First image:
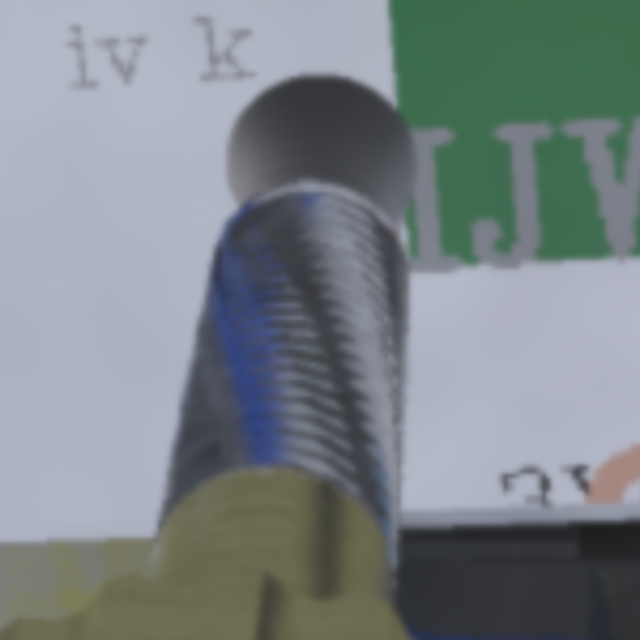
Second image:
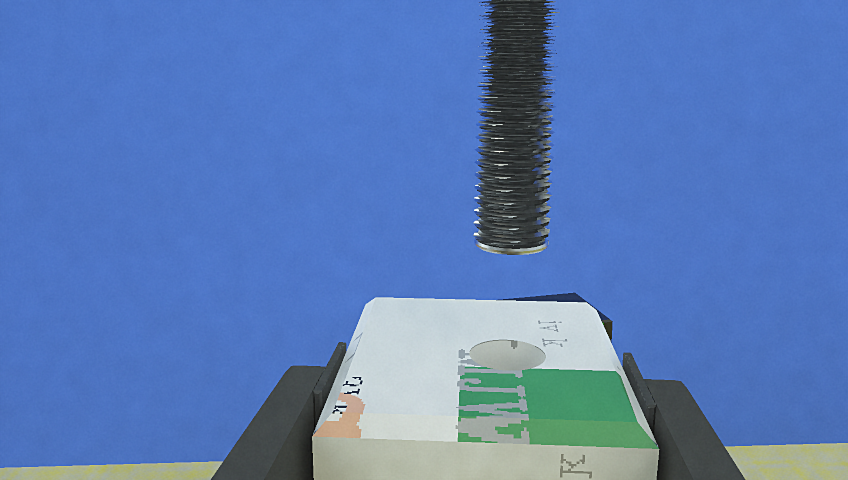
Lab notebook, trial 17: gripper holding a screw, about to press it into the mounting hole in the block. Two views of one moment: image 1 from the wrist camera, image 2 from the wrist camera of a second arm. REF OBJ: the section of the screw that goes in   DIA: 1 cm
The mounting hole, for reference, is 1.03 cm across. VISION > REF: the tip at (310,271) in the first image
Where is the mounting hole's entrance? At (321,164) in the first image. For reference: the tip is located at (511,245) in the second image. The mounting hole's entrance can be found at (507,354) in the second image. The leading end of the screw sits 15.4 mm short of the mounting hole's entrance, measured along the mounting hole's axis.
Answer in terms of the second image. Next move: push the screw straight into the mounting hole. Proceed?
Yes. It's lined up and straight, so guide it straight in.
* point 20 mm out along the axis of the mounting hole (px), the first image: (302,306)
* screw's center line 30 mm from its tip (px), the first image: (275,548)
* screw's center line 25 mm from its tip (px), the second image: (517,46)
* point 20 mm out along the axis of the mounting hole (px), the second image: (512,210)
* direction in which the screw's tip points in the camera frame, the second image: [0.00, 0.97, 0.26]
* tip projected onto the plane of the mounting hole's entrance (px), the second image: (507,354)
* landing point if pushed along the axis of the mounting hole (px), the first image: (324,164)
